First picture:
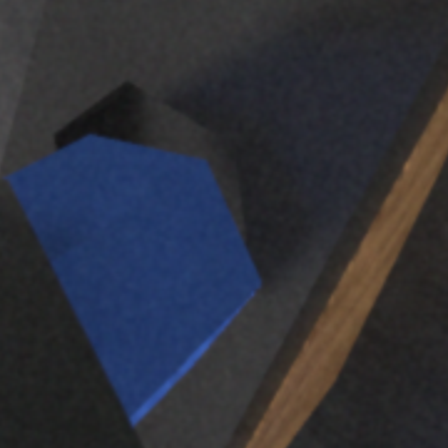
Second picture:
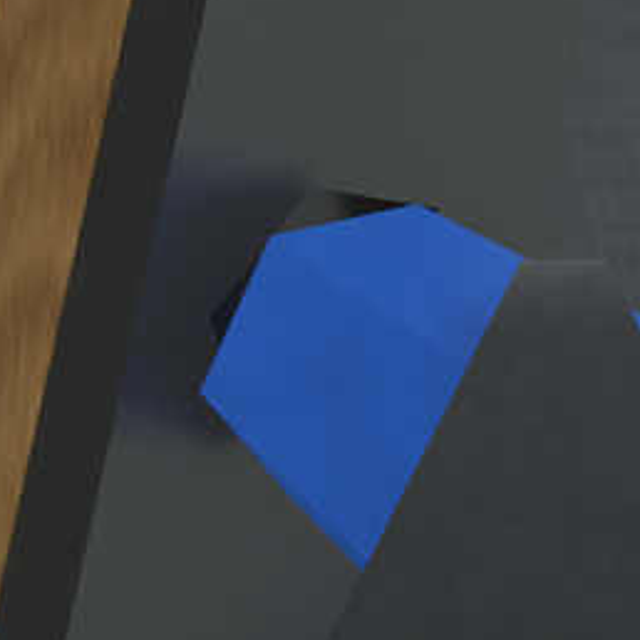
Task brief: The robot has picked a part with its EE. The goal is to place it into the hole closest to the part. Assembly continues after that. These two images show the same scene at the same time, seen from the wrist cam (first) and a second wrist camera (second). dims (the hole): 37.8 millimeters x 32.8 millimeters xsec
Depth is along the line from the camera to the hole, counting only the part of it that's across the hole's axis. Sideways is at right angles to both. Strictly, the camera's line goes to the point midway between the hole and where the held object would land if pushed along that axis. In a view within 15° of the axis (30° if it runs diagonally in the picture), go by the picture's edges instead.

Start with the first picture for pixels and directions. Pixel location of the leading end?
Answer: (141, 248)
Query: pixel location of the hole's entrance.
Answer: (145, 197)
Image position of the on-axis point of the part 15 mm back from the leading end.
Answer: (87, 288)
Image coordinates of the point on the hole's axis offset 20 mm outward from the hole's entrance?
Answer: (67, 249)
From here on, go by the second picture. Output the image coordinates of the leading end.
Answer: (353, 347)
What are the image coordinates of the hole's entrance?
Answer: (349, 327)
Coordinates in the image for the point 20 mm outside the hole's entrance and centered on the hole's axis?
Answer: (446, 367)
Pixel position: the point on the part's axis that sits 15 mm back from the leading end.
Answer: (420, 397)
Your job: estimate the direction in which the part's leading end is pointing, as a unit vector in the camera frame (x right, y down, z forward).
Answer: [-0.60, -0.20, 0.77]
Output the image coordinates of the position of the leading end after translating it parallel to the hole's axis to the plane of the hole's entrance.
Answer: (303, 326)
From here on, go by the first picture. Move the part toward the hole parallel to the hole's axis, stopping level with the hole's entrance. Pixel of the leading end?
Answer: (181, 219)
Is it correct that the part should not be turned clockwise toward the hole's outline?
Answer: No
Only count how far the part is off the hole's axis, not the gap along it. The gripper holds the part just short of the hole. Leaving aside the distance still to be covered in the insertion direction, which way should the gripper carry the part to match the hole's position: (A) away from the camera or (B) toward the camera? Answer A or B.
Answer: A
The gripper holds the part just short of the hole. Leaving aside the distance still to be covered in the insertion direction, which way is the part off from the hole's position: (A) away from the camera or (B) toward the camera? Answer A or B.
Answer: B
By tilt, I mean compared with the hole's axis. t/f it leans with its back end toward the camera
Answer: true
